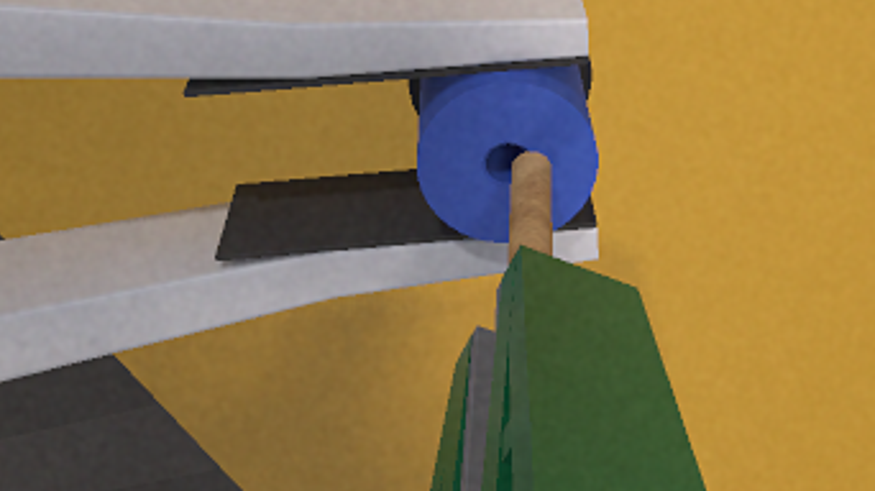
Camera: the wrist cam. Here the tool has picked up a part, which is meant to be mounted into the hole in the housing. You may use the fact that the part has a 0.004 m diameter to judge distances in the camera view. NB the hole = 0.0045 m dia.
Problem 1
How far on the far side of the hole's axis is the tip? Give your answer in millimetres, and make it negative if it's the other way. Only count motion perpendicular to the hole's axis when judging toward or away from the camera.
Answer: +0.5
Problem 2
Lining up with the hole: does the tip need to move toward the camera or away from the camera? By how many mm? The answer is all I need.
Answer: Toward, 0.5 mm
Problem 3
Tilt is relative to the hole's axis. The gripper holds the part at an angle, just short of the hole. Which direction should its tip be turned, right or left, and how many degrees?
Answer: Left, 4 degrees
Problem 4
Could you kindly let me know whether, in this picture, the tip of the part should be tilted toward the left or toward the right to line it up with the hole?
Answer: The tip should be tilted toward the left.
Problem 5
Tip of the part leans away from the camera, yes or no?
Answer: No
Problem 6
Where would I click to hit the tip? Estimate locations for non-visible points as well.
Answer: [531, 168]
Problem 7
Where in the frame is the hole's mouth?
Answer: [508, 165]
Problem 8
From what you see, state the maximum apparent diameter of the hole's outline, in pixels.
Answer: 44 px
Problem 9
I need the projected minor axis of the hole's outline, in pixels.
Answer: 39 px
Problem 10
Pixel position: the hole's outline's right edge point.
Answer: [530, 162]
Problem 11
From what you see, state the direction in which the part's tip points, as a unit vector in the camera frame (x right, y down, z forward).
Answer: [0.00, -0.48, 0.88]
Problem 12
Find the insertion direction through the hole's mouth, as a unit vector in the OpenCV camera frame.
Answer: [-0.07, -0.41, 0.91]
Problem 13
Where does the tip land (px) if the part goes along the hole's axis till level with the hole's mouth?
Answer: [531, 167]
